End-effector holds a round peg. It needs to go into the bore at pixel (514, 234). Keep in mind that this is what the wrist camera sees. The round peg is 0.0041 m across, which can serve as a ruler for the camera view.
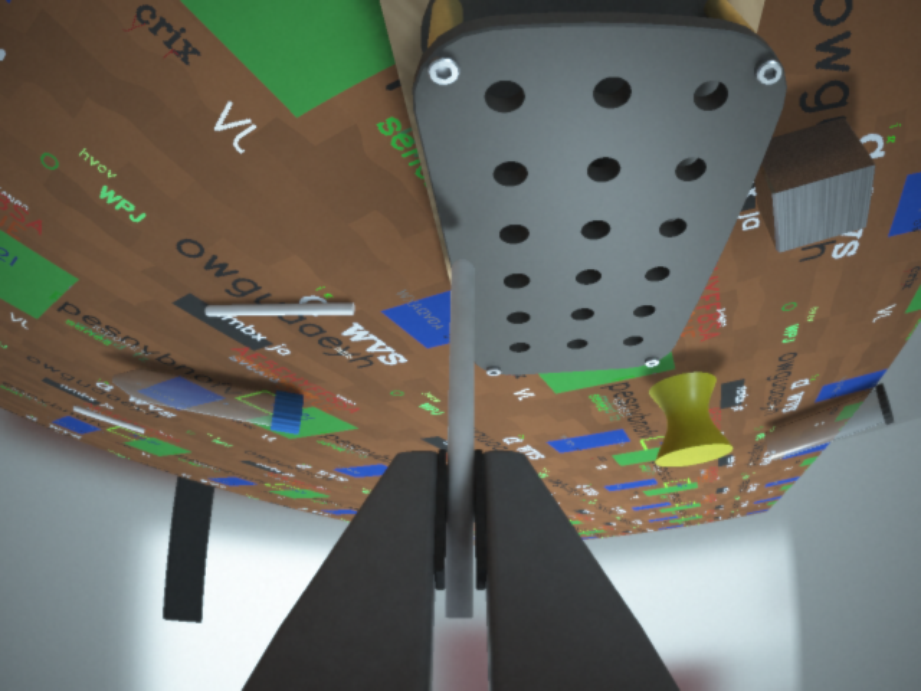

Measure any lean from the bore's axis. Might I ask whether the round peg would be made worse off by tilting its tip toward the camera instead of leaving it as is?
Yes

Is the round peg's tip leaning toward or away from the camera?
It's leaning toward the camera.

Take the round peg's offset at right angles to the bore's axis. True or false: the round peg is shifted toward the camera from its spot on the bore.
False

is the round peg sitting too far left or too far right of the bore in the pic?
too far left

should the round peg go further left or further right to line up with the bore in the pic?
further right

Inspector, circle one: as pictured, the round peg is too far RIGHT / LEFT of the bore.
Left
